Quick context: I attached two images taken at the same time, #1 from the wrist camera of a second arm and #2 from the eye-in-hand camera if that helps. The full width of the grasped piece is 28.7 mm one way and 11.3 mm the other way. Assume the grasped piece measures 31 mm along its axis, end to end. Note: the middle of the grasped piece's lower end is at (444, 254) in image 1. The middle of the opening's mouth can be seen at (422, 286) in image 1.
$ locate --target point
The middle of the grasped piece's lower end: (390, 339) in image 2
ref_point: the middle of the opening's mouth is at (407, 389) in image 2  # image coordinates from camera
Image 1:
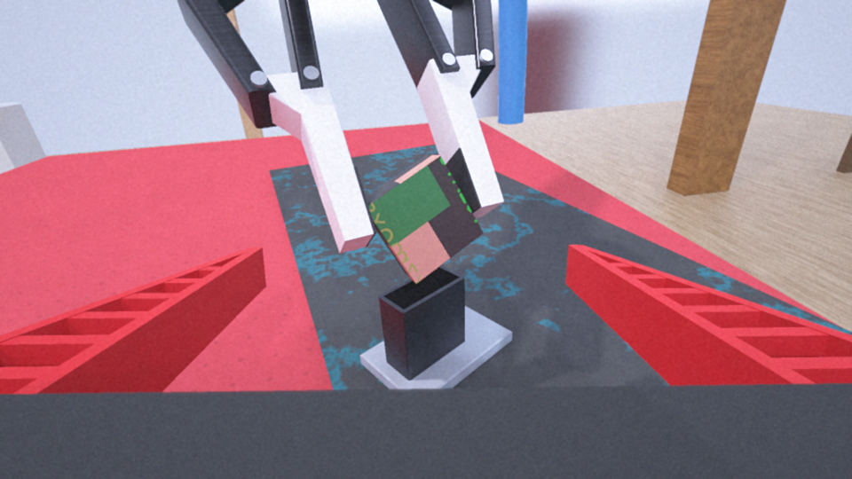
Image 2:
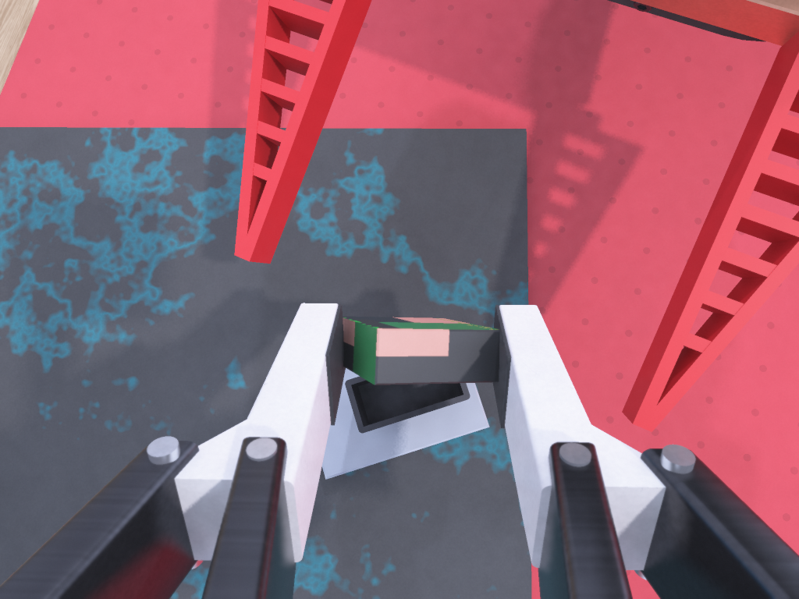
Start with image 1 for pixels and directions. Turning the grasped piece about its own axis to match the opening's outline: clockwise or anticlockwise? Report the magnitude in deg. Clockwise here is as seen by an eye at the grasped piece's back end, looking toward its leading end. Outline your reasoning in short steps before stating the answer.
Across its leading end, its midline runs from (411, 279) to (476, 230)
Matched to the opening, that would run from (417, 281) to (468, 229)
So it's rolled about 18° clockwise
Answer: 18° anticlockwise
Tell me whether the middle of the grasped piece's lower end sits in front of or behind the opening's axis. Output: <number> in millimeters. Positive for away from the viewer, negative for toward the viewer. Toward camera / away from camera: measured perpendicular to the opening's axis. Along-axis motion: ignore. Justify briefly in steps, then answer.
Leading end at (444, 254), opening at (422, 286)
Gap along the axis ≈ 19.3 mm
Pushed straight in, it lands at (445, 300)
Its miss has a component of 14.8 px toward the viewer
Scale that way ≈ 1.5 px/mm
Offset = 14.8 / 1.5 = 9.9 mm
Answer: -9.9
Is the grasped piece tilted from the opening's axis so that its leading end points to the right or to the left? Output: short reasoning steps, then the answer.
Leading end at (444, 254)
30 mm back along its center line: (399, 181)
If it were straight, that would be at (441, 170)
The difference has a component of 42.7 px to the left
At about 3.16 px/mm, that's 42.7 / 3.16 = 13.5 mm
Its back end leans asin(13.5 / 30) = 27° that way, so its leading end points to the right
Answer: right
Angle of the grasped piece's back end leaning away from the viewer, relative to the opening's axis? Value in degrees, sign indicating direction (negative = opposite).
2
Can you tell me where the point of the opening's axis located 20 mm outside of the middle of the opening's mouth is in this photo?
(419, 240)
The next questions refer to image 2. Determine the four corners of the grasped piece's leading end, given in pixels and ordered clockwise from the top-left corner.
(337, 315), (442, 318), (440, 360), (335, 361)
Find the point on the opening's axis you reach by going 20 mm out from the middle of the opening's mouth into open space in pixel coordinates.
(404, 388)
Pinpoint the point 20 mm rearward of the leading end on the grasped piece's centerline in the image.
(421, 349)
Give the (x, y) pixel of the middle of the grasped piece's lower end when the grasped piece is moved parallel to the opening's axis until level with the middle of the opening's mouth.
(394, 345)
